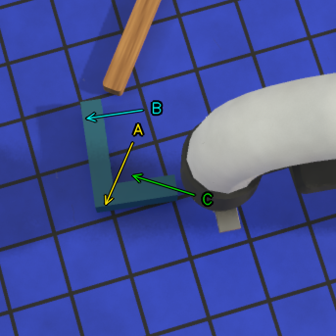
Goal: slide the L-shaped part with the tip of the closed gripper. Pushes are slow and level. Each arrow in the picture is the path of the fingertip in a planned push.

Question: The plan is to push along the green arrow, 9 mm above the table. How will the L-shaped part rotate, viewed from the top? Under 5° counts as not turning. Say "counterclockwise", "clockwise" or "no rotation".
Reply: no rotation
